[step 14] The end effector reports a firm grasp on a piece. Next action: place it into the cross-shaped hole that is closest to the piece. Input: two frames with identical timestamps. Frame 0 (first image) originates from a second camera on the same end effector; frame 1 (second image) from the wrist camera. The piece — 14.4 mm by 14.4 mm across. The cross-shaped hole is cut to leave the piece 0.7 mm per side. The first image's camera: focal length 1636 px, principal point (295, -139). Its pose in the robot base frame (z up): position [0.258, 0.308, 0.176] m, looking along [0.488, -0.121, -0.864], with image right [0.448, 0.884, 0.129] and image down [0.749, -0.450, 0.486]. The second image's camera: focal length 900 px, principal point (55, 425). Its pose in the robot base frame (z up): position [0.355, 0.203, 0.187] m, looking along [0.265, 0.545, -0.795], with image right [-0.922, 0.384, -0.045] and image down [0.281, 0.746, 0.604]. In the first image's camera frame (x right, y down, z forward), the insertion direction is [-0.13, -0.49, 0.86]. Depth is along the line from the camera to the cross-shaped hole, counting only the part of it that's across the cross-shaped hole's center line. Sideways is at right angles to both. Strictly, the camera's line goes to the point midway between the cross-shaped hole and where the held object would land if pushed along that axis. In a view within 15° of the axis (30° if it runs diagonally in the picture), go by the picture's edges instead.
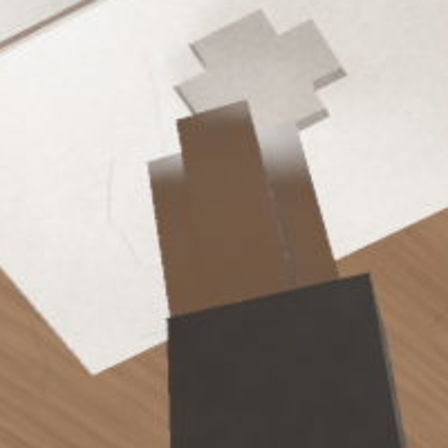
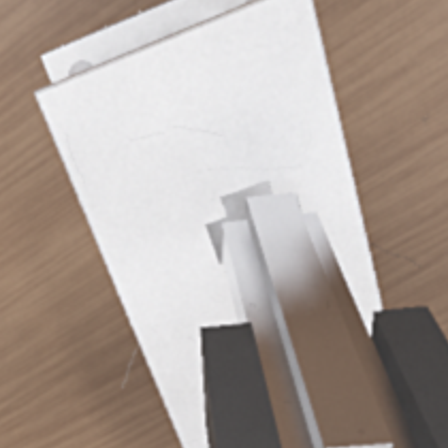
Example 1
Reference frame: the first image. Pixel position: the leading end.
(228, 163)

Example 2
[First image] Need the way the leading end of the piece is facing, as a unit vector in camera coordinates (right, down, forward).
[-0.17, -0.46, 0.87]

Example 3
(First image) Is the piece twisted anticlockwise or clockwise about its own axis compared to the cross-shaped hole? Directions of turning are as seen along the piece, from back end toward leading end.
clockwise

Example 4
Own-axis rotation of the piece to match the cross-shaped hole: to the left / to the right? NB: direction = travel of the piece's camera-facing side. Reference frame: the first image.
left

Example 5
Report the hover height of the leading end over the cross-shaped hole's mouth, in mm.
11.5

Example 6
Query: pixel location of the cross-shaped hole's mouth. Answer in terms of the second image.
(256, 229)

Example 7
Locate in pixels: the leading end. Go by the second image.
(268, 235)

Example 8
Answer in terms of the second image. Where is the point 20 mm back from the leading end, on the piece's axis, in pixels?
(290, 303)

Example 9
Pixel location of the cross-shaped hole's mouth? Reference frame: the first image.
(260, 81)

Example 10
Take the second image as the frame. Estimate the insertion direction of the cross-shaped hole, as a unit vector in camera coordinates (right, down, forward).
[0.04, -0.60, 0.80]

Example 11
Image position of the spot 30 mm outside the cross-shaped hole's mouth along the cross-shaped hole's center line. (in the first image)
(299, 293)

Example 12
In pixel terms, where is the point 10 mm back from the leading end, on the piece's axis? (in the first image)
(243, 232)

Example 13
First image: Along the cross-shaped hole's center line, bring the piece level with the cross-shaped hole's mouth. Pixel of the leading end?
(217, 89)

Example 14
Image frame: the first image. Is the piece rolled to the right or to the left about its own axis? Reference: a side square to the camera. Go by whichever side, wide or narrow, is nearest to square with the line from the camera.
left

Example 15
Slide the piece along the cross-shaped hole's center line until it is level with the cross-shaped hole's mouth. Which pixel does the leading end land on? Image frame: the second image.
(258, 205)

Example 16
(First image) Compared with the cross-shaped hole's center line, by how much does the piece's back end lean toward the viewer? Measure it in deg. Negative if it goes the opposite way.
1.0

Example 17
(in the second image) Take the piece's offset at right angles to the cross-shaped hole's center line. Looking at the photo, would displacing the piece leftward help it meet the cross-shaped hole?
Yes

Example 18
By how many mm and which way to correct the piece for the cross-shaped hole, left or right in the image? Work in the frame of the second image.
1.5 mm left
